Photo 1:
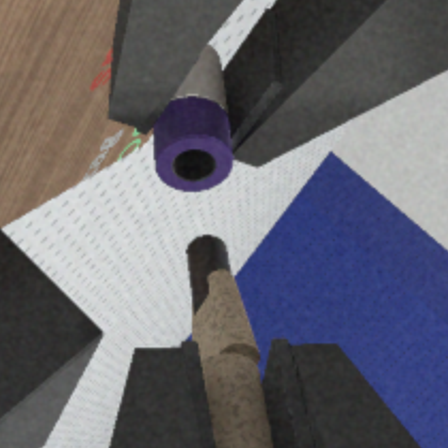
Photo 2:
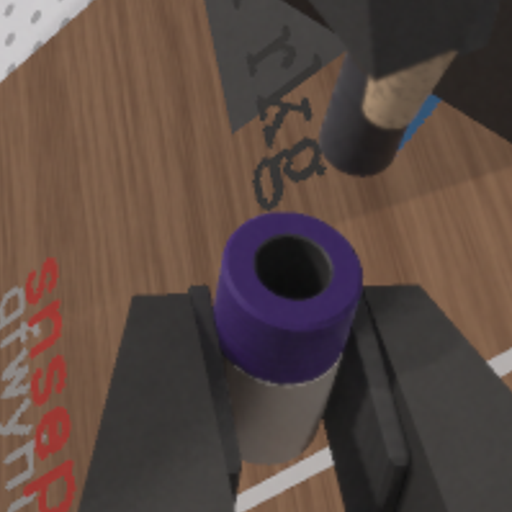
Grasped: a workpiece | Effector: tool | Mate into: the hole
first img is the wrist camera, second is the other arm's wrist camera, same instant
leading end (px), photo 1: (206, 249)
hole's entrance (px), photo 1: (194, 165)
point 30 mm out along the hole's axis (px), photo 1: (207, 328)
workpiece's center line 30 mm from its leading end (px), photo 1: (234, 434)
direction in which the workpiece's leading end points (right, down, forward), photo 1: [0.01, -0.57, 0.82]
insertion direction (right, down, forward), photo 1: [0.03, -0.65, 0.76]
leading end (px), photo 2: (356, 145)
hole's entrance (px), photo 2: (293, 266)
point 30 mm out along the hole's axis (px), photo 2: (355, 10)
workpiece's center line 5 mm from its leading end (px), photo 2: (371, 104)
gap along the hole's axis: 19.8 mm
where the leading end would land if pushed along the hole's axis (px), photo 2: (313, 300)
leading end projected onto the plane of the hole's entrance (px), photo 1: (197, 148)
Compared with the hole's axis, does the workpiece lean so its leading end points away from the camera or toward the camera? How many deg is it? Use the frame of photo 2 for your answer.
away, 5°
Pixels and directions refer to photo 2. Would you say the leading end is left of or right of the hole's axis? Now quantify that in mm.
right, 2.3 mm
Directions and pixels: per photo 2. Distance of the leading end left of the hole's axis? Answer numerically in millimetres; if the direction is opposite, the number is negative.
-2.3
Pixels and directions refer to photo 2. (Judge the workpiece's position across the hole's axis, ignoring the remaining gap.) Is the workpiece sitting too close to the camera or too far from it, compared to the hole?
Too close
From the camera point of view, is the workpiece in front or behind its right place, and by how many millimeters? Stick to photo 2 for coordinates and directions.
In front, 2.6 mm
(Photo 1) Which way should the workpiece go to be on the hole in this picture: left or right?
left
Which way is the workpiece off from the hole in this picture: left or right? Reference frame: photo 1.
right
